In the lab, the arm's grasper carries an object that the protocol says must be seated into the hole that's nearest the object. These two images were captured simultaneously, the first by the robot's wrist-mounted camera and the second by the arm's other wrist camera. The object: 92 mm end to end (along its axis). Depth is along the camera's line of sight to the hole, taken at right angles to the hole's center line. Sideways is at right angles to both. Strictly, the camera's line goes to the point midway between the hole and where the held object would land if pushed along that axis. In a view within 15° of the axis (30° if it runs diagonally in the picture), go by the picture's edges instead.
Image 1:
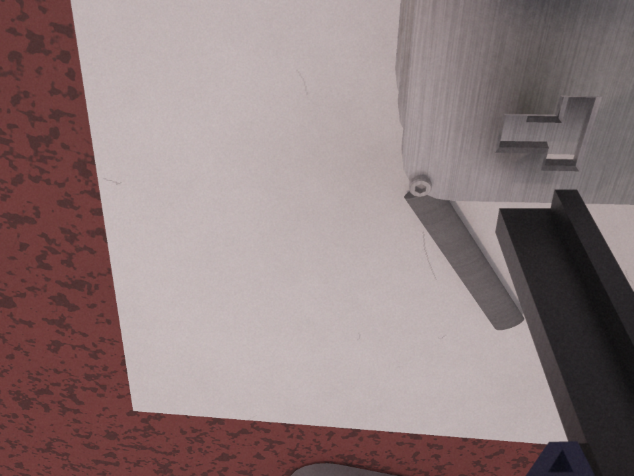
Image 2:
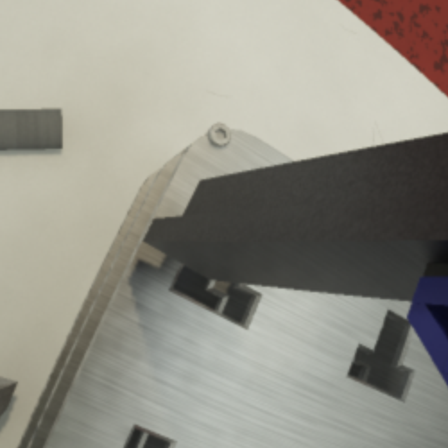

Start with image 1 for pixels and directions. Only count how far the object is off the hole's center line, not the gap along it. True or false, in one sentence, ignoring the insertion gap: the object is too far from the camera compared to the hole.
True, it is too far from the camera.
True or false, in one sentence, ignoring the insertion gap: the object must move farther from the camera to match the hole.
False, it must not move farther from the camera.
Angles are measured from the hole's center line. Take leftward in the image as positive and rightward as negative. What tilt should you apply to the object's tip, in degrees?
-5°
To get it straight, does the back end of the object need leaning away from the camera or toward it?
Away from the camera
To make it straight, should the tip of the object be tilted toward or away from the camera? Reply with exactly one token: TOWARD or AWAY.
TOWARD
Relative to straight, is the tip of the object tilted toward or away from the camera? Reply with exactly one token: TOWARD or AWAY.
AWAY
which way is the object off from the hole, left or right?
left
